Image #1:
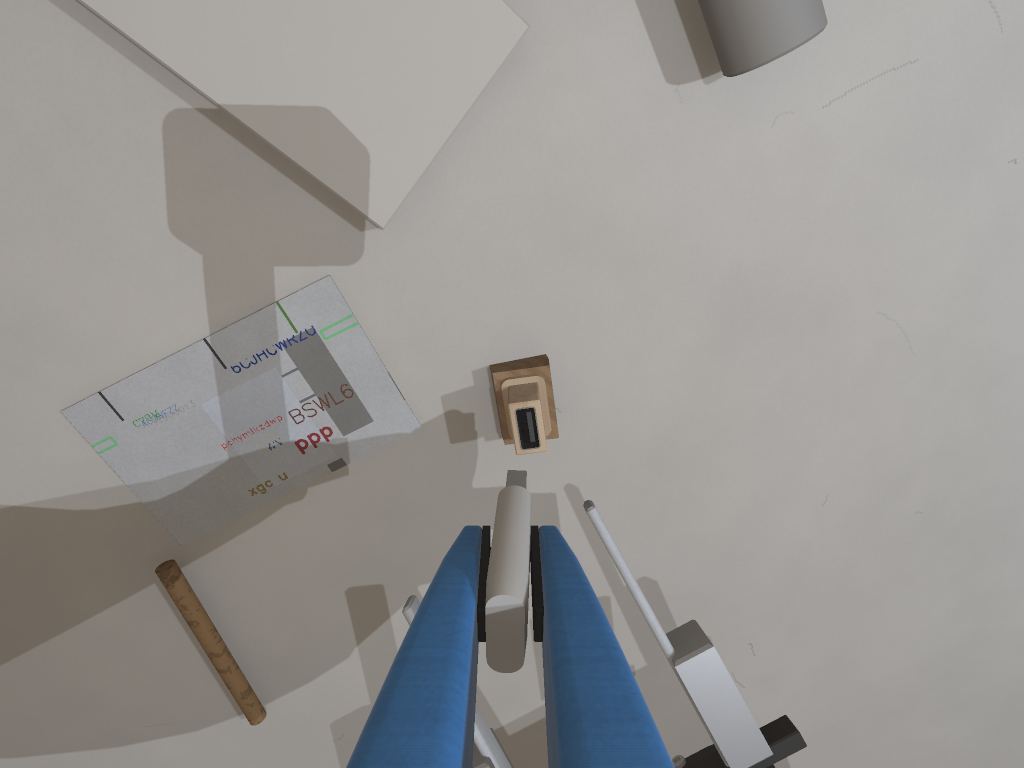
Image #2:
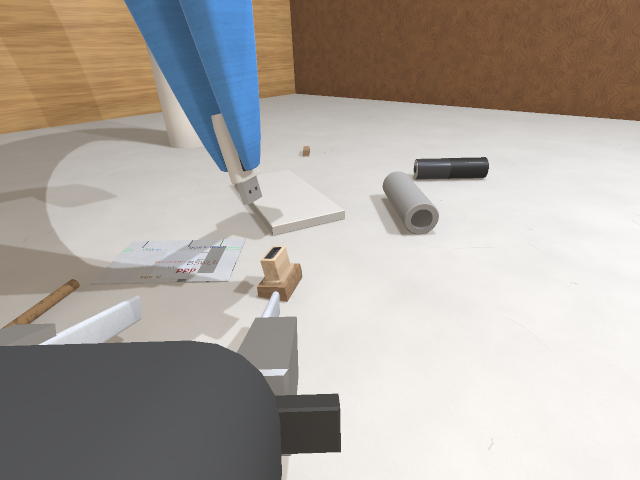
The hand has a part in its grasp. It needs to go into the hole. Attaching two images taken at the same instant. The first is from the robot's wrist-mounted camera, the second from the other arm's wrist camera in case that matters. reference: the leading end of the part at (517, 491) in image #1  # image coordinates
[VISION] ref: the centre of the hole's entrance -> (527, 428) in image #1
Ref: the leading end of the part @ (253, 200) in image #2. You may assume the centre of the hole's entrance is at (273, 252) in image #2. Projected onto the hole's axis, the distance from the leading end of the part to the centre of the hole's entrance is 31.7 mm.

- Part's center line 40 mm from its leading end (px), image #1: (506, 613)
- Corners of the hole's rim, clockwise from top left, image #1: (515, 409), (534, 407), (539, 447), (521, 449)
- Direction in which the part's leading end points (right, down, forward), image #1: [0.05, -0.38, 0.92]
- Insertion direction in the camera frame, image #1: [0.00, -0.41, 0.91]
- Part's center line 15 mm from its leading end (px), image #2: (244, 173)
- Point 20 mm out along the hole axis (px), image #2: (264, 220)
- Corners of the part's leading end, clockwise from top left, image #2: (242, 205), (256, 197), (262, 196), (249, 204)
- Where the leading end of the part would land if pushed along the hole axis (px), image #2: (267, 252)
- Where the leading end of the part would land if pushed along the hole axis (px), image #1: (516, 429)
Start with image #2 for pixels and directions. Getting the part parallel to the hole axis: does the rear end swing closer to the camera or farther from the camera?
Closer
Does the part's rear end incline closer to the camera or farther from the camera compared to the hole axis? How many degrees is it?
Farther, 3 degrees
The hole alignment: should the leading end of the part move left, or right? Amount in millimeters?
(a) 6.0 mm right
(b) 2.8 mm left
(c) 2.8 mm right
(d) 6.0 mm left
c
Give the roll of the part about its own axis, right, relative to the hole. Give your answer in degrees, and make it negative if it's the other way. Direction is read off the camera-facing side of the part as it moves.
-8
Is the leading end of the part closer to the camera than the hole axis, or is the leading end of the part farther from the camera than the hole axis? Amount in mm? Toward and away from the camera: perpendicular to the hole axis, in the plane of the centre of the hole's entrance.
Farther, 1.9 mm
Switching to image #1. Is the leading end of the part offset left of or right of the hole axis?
Left
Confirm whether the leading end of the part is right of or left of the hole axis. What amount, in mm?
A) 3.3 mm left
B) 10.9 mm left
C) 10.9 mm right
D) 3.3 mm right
A
